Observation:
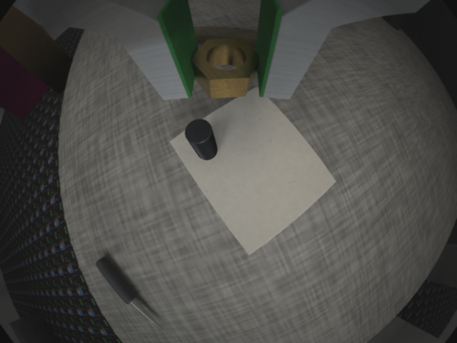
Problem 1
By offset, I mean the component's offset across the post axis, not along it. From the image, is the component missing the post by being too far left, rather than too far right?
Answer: No
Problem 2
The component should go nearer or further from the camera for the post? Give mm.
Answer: Nearer, 10 mm.
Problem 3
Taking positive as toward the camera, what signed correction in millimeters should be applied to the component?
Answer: +10 mm
